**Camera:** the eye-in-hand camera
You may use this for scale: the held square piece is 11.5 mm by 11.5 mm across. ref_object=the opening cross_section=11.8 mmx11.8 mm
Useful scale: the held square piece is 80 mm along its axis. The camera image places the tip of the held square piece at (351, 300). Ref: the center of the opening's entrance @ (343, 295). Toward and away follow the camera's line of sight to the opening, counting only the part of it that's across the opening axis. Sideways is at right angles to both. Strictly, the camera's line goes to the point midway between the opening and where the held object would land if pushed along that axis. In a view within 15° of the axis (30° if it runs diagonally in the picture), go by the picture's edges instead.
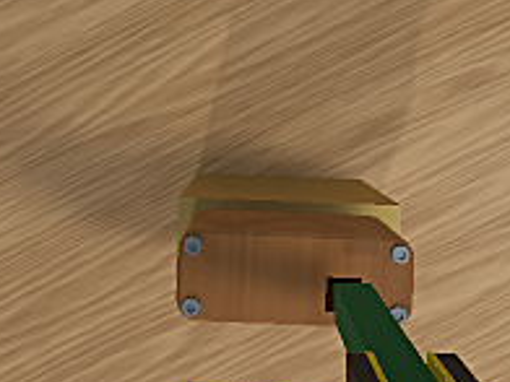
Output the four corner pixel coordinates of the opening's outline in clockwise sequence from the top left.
(326, 277), (361, 278), (359, 313), (325, 311)
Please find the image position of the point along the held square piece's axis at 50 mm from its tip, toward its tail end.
(389, 371)
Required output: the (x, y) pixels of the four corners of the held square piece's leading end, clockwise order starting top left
(335, 283), (368, 283), (368, 316), (335, 316)
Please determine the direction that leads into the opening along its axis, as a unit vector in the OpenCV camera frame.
[0.00, 0.00, 1.00]
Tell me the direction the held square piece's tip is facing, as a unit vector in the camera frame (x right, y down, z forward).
[0.00, 0.00, 1.00]
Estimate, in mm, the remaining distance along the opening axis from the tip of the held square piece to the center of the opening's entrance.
14.6 mm
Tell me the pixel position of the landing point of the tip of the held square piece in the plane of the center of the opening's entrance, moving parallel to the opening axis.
(344, 286)
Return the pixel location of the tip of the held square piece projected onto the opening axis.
(350, 309)
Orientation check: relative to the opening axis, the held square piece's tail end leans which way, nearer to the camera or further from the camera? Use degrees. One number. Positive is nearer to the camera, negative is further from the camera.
0
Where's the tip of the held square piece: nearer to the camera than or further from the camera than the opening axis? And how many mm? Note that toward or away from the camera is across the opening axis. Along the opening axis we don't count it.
nearer, 2.5 mm
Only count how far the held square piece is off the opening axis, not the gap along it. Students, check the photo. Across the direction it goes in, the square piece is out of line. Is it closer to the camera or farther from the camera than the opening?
Closer
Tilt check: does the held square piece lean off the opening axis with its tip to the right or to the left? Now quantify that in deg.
0°
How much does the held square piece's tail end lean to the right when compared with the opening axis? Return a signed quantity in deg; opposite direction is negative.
0
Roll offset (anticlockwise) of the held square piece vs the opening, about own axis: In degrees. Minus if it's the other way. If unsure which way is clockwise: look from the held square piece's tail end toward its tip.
+2
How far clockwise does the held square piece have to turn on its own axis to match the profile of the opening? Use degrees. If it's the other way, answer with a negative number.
+2
